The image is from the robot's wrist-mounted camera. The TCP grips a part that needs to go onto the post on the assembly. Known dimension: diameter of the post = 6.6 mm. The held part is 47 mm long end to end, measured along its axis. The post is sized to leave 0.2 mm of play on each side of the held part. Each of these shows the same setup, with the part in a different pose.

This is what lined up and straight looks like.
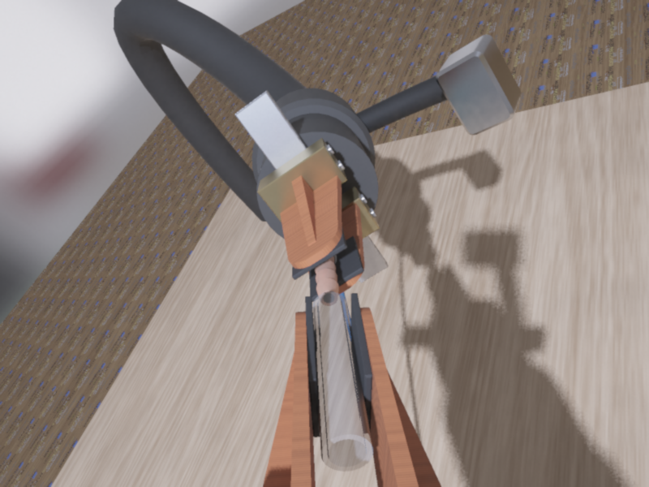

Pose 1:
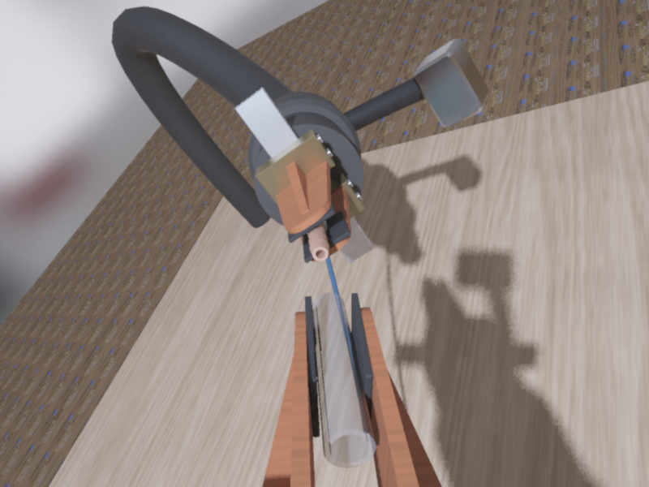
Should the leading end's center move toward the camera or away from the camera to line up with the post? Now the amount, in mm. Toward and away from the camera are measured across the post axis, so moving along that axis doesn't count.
Toward, 3 mm
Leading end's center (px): (328, 306)

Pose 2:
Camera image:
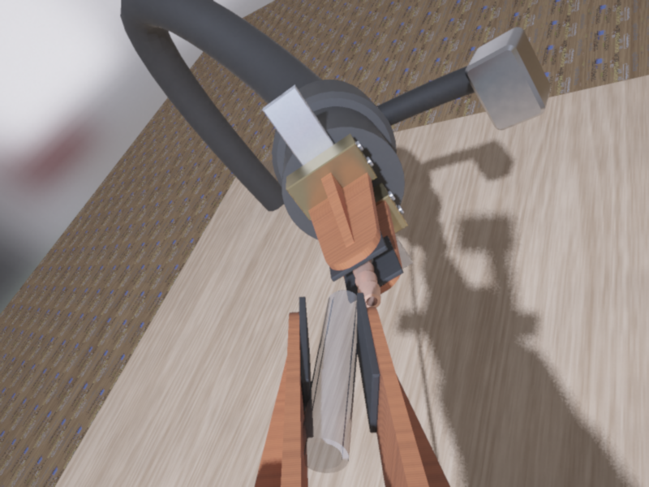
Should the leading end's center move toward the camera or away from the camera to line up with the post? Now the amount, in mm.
Away, 2 mm
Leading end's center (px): (344, 303)

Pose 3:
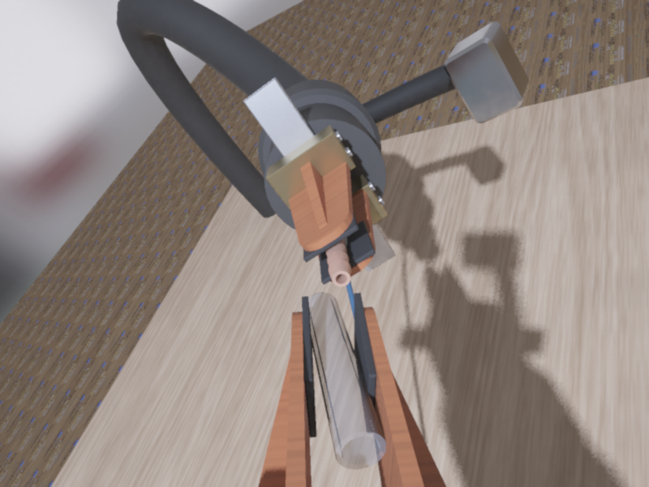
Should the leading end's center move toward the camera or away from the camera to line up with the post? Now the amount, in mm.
Toward, 4 mm
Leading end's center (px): (321, 306)

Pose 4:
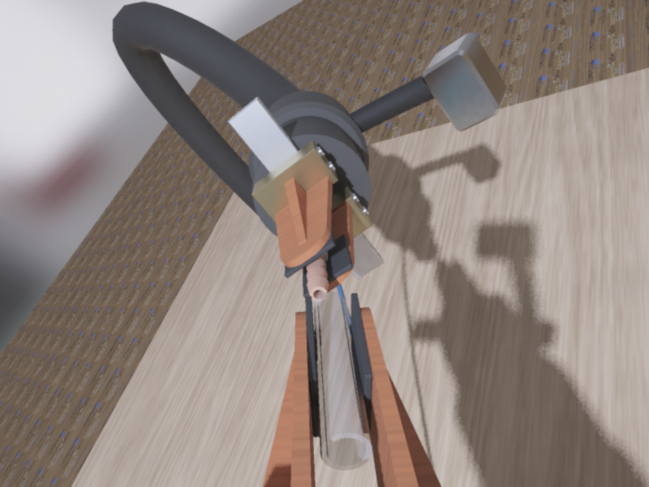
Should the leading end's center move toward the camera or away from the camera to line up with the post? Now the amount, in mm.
Away, 2 mm
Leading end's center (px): (330, 305)

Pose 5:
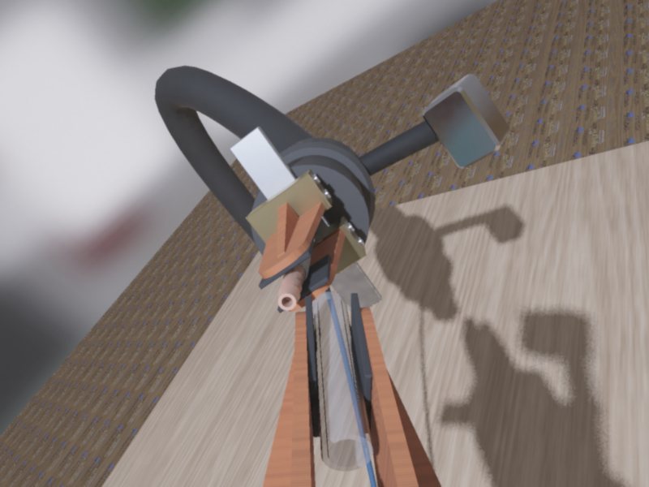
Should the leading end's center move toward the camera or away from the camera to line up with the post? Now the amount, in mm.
Away, 3 mm
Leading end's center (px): (329, 305)

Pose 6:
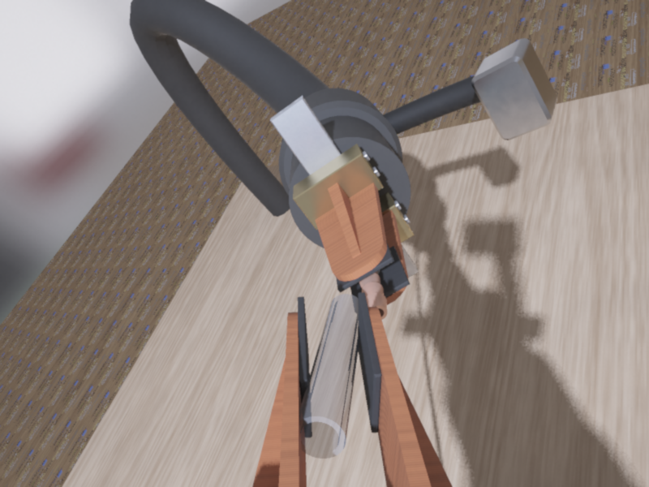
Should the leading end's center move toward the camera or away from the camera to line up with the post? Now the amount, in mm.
Away, 5 mm
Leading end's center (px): (346, 308)
